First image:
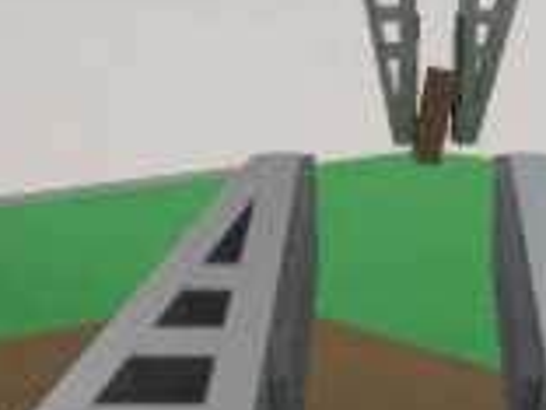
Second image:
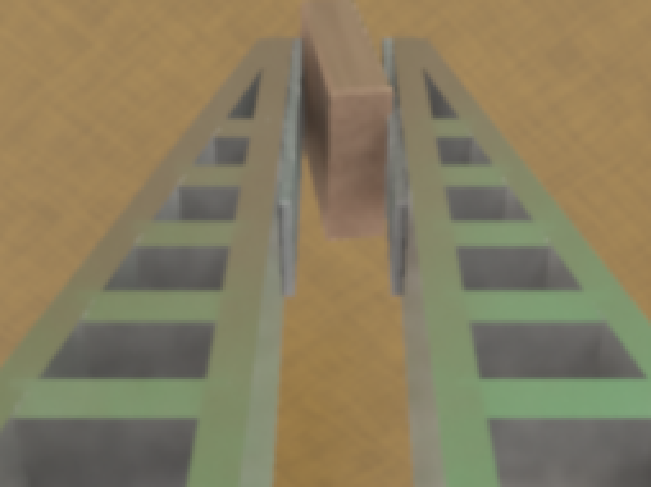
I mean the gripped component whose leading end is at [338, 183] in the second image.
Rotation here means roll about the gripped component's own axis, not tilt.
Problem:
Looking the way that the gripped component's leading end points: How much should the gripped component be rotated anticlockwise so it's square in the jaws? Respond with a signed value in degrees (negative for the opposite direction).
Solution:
-10
